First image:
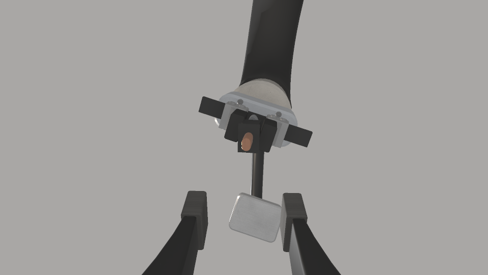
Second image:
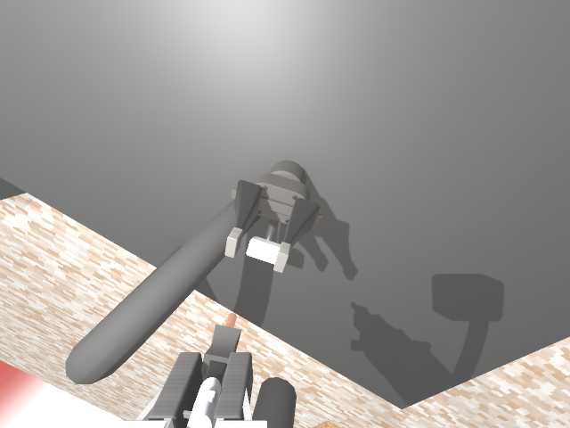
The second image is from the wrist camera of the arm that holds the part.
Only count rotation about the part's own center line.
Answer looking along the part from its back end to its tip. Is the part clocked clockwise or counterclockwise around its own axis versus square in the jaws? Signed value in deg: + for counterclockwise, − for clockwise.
-15

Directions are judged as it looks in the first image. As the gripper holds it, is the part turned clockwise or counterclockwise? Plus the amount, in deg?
counterclockwise, 15 degrees

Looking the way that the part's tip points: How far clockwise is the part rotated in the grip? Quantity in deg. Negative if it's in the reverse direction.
+15

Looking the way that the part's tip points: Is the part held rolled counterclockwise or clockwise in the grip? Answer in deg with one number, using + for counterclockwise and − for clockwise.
-15
